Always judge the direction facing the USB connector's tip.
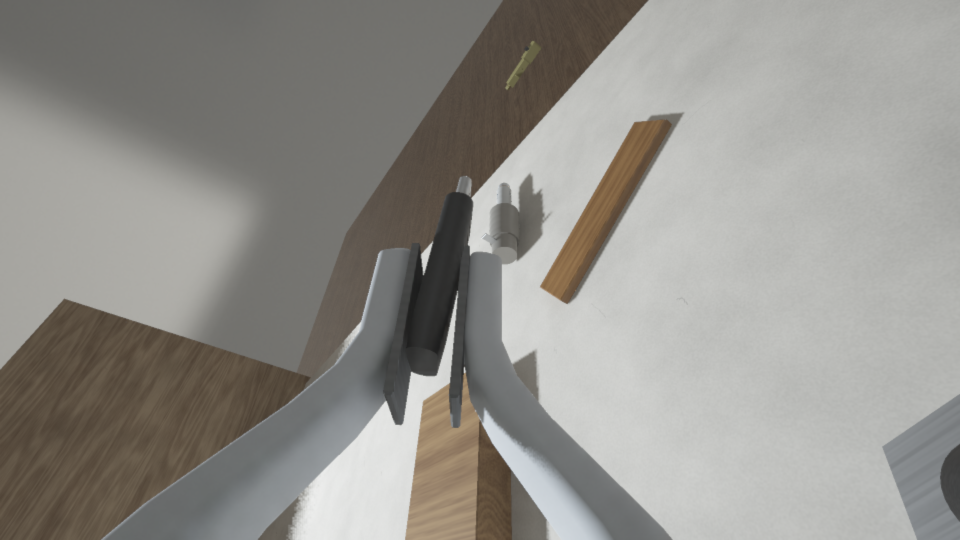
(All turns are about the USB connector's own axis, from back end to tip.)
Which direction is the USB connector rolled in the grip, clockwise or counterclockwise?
Counterclockwise
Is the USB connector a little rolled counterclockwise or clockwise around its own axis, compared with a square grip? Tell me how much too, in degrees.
4° counterclockwise
